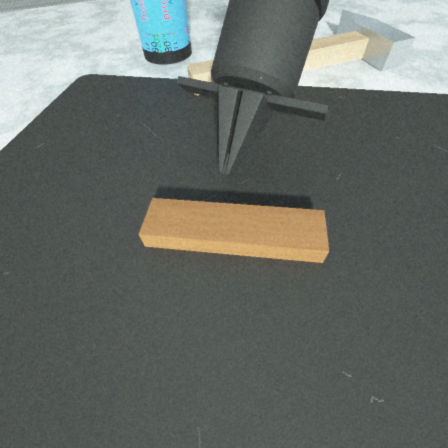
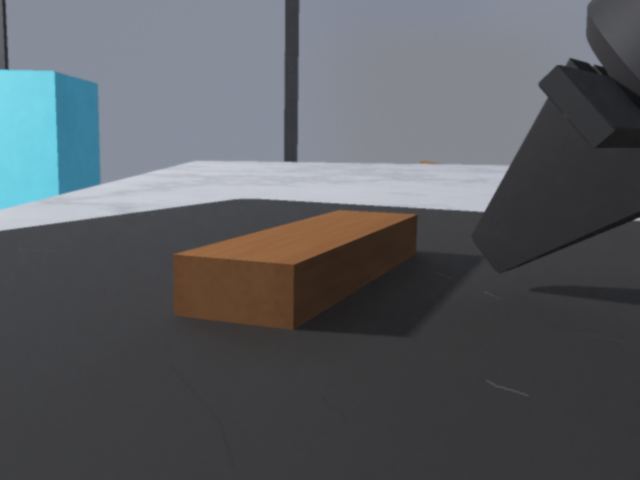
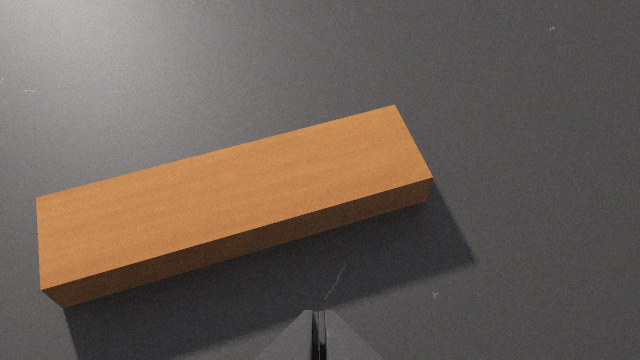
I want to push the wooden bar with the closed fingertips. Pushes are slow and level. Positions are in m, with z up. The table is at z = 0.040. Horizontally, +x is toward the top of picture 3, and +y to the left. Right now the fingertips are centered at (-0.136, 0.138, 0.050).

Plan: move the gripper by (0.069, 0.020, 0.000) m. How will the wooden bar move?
It slides, and turns counterclockwise by about 35° (seen from above).

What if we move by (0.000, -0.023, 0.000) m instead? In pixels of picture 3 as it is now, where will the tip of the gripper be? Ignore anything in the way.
(399, 331)
